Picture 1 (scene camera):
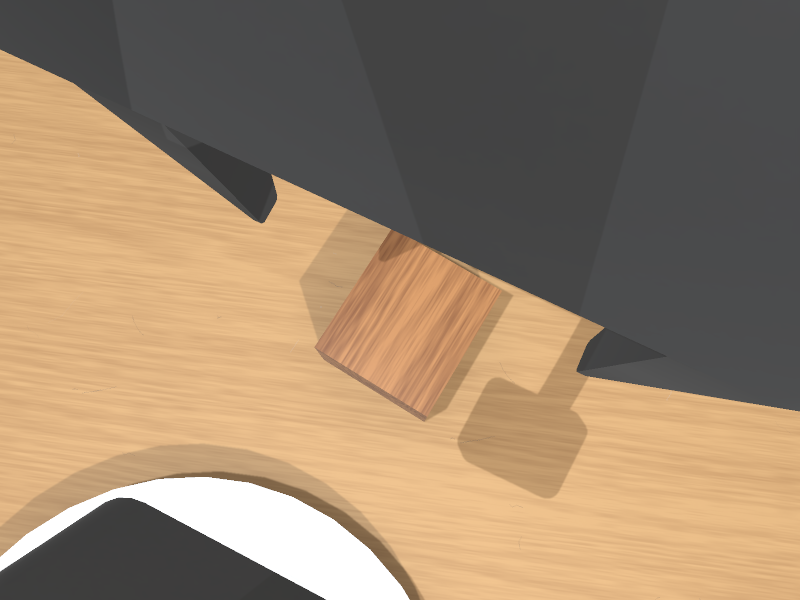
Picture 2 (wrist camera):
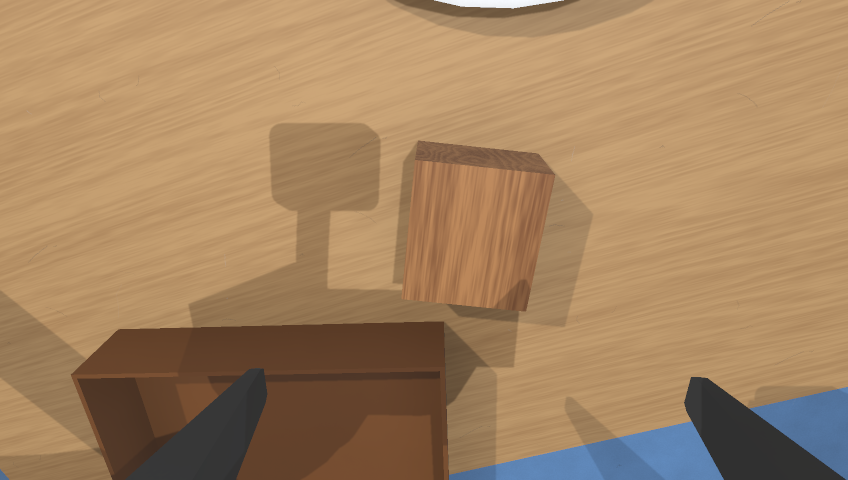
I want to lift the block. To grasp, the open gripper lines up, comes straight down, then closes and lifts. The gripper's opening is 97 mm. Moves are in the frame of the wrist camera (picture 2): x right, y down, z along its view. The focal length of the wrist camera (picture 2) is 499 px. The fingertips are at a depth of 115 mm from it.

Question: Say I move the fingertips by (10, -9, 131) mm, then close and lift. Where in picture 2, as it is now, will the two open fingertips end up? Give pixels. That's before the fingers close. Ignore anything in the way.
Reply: (369, 287) and (565, 290)

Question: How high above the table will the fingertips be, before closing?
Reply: 25 mm

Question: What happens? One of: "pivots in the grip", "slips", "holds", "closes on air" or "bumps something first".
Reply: holds
